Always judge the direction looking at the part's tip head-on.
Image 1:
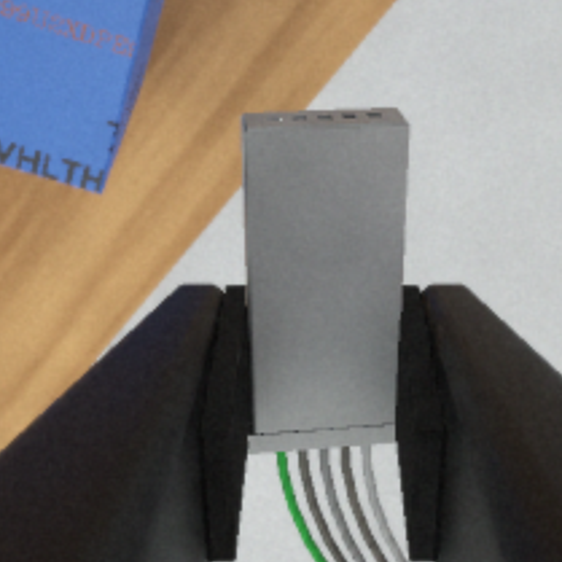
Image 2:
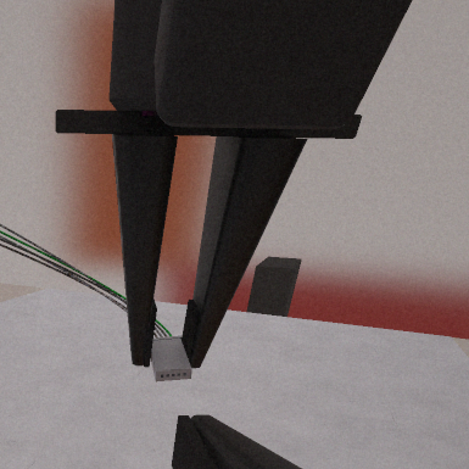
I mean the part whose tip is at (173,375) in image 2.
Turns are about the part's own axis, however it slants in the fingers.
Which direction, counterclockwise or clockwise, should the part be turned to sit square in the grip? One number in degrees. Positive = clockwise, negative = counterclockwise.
+8
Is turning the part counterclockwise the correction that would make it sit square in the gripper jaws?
No
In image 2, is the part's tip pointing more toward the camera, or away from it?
Toward
